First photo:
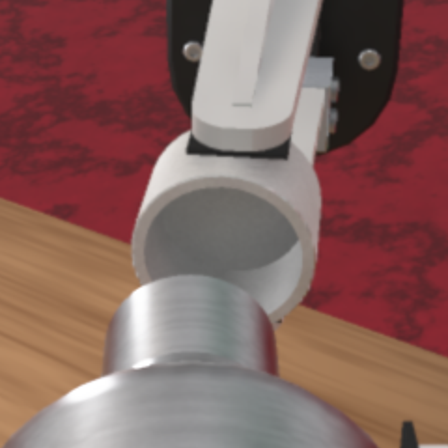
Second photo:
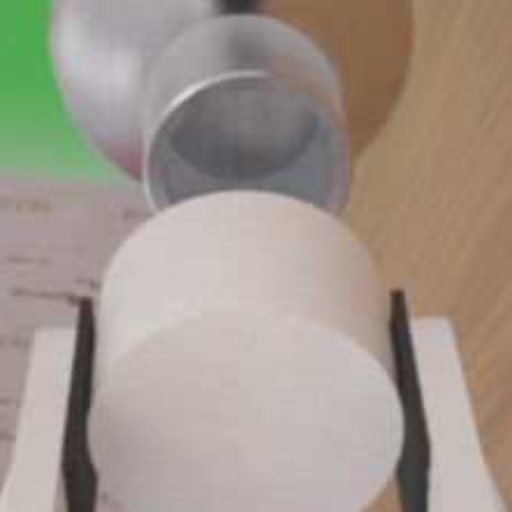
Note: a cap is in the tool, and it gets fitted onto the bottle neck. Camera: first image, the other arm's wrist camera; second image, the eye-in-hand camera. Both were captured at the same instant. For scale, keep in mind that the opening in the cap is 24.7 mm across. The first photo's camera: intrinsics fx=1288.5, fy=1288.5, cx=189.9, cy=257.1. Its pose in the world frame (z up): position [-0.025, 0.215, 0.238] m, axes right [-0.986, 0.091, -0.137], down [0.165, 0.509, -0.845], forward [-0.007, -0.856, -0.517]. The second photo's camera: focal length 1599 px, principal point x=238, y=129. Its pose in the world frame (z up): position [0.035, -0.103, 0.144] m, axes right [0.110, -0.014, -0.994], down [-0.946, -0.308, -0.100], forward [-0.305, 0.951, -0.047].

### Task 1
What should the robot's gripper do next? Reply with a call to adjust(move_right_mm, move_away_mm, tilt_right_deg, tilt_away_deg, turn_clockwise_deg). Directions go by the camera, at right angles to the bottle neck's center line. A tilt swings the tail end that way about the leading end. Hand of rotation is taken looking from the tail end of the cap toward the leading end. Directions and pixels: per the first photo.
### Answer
adjust(-5.0, 1.9, -7, 2, 0)
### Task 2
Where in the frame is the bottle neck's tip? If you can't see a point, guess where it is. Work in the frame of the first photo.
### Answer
x=190, y=347
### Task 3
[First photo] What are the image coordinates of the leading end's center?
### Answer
x=222, y=257
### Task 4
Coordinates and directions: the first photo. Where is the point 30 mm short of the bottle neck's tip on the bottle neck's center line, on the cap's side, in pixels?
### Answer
x=190, y=245
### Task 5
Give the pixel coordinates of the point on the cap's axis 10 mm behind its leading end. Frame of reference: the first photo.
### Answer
x=229, y=226
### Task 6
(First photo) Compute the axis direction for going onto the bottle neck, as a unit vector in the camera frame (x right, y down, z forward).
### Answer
[0.00, 0.49, -0.87]
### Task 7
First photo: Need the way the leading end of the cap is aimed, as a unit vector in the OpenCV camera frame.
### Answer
[-0.13, 0.51, -0.85]
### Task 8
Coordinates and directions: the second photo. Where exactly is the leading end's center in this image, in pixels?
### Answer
x=242, y=308
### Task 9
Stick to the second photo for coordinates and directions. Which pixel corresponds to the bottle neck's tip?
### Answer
x=249, y=171
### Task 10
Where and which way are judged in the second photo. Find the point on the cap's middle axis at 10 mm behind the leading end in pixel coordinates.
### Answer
x=243, y=371
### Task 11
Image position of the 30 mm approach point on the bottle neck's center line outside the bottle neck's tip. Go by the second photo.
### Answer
x=265, y=302
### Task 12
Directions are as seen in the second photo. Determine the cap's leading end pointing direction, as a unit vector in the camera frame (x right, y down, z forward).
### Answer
[-0.01, -0.51, 0.86]
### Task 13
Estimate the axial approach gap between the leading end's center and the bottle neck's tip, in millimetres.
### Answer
22.3
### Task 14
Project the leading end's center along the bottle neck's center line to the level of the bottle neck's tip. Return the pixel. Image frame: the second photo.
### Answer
x=232, y=211
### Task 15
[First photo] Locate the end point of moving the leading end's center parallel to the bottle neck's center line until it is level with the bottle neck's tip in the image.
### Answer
x=226, y=335
